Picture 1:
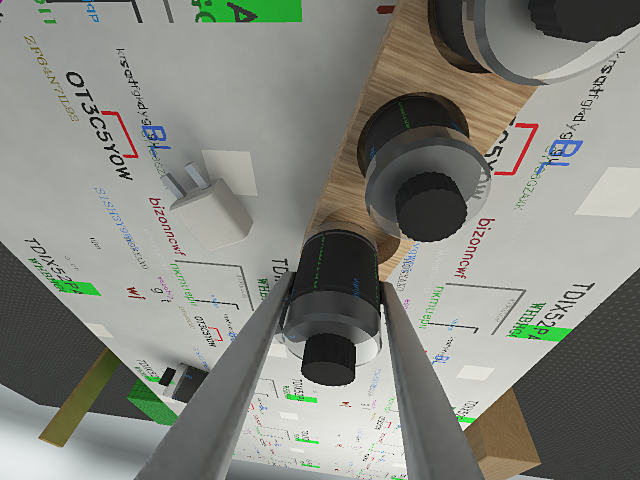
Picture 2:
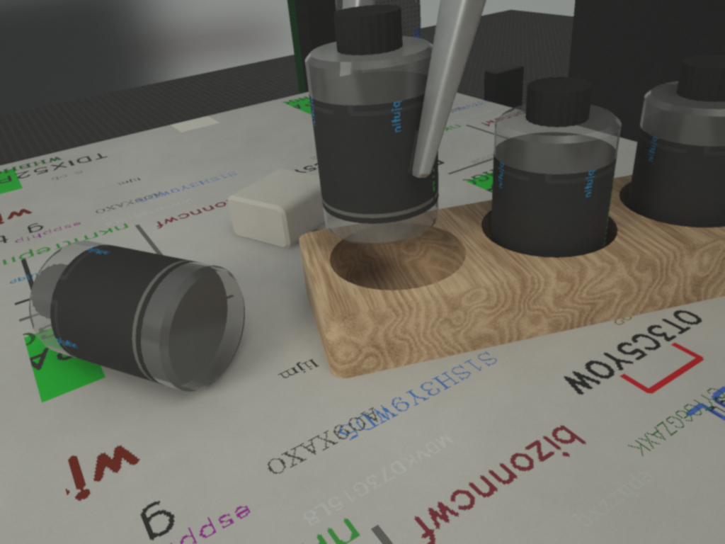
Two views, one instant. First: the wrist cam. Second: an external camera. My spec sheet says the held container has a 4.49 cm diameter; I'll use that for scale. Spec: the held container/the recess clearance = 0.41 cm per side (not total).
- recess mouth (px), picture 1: [358, 239]
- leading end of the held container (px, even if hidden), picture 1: [340, 247]
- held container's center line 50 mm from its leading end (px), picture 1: [333, 317]
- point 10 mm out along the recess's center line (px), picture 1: [357, 250]
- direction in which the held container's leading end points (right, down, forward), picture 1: [0.12, -0.65, 0.75]
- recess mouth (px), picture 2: [397, 253]
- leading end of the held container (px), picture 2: [381, 220]
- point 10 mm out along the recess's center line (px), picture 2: [395, 230]
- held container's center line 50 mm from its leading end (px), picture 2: [373, 93]
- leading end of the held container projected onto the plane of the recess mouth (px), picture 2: [383, 242]
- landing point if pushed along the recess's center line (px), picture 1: [341, 237]
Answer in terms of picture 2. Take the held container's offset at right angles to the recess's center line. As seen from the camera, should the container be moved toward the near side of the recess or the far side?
near
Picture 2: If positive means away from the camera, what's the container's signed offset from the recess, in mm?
+9.8 mm
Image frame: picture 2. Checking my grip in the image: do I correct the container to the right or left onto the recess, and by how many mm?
Right, 5.2 mm
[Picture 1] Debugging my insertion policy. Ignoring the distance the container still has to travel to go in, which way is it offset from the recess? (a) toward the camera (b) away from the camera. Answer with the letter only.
a
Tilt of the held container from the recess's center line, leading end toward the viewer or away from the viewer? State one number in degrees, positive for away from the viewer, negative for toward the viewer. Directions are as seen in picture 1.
0
